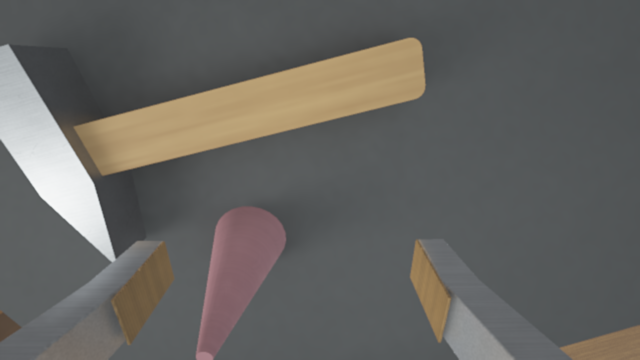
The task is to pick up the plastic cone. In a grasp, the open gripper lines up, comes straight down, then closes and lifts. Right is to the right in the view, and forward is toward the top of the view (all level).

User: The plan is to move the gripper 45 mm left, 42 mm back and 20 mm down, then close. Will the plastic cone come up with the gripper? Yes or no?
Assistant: Yes

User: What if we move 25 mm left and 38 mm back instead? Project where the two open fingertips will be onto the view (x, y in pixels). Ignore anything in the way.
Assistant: (128, 333) and (341, 332)

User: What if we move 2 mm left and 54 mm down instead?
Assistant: (213, 196) and (377, 195)

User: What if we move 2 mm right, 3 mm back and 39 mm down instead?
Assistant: (213, 214) and (392, 213)

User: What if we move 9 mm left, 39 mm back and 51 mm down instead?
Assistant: (210, 258) and (362, 256)
